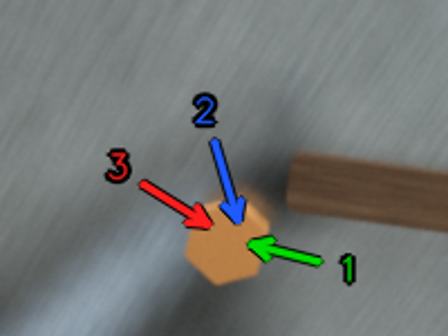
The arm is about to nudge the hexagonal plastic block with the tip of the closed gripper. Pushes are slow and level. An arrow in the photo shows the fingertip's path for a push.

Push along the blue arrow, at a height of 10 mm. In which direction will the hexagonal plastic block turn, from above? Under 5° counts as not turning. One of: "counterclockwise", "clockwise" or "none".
clockwise
